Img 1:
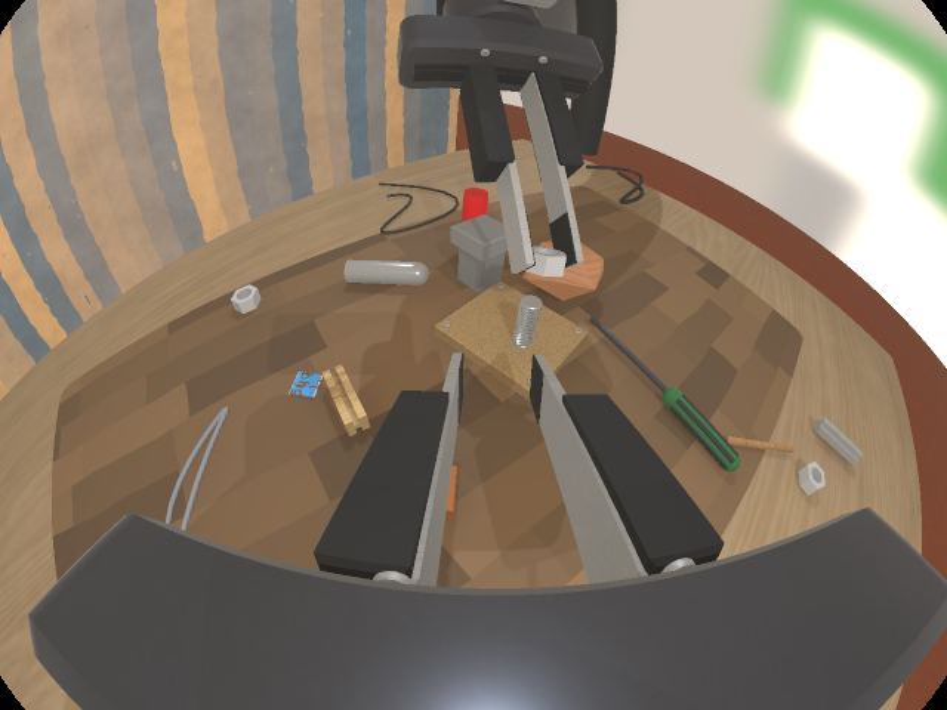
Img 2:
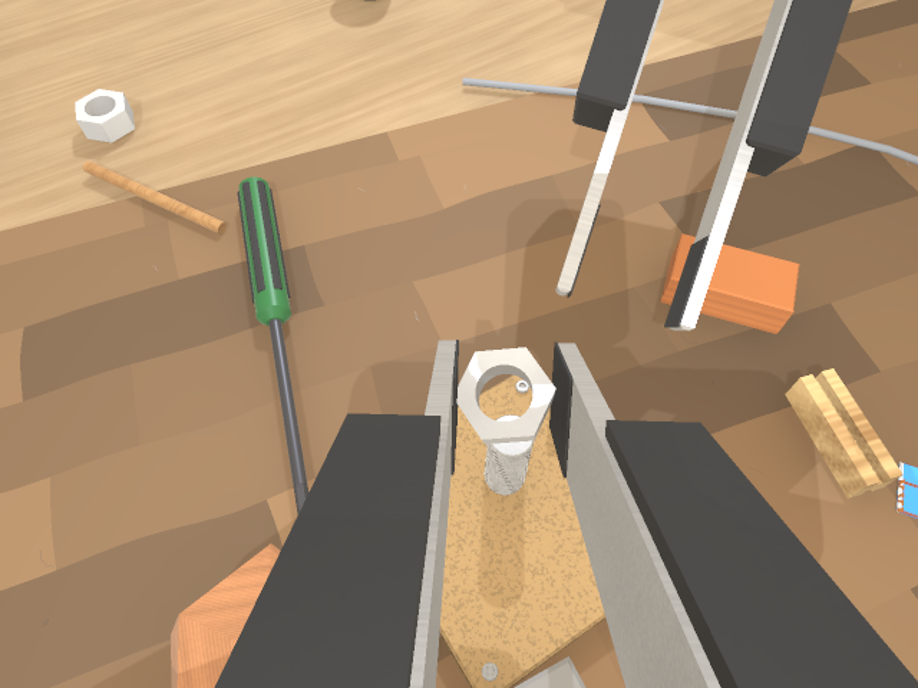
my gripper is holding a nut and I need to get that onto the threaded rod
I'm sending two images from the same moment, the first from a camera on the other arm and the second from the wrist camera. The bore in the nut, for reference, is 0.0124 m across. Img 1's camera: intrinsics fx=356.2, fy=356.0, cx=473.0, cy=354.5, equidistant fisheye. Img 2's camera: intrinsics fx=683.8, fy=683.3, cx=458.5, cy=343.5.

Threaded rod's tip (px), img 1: (531, 301)
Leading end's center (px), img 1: (543, 270)
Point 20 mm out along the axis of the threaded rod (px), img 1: (538, 270)
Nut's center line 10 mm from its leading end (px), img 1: (546, 251)
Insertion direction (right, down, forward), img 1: [-0.07, 0.66, 0.75]
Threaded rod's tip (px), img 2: (511, 434)
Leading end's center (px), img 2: (506, 400)
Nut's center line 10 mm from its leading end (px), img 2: (504, 393)
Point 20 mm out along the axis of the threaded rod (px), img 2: (517, 399)
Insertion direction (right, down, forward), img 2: [0.00, 0.52, 0.86]
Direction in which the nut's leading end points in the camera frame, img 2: [0.11, 0.24, 0.96]
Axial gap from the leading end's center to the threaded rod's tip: 19.6 mm
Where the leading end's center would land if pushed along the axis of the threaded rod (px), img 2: (501, 435)
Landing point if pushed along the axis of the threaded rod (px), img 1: (535, 300)
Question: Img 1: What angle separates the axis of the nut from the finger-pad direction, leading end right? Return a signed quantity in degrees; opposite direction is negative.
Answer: -6
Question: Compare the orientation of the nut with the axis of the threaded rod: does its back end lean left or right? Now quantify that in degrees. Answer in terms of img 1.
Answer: Left, 3 deg
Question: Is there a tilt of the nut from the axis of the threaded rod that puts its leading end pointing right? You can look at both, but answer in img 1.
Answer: Yes
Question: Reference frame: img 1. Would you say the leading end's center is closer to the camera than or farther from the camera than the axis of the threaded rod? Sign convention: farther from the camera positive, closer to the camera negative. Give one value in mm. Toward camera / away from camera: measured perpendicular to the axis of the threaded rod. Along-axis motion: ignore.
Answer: +1.4
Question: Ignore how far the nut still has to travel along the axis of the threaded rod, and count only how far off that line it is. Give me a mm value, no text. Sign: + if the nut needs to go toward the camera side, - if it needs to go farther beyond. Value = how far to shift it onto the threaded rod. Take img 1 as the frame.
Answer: 1.4
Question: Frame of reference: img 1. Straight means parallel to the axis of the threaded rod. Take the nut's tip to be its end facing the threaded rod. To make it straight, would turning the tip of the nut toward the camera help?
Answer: No
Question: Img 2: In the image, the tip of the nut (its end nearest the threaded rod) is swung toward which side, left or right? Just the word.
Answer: right
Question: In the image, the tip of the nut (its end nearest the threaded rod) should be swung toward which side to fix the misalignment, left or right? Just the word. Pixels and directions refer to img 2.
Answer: left
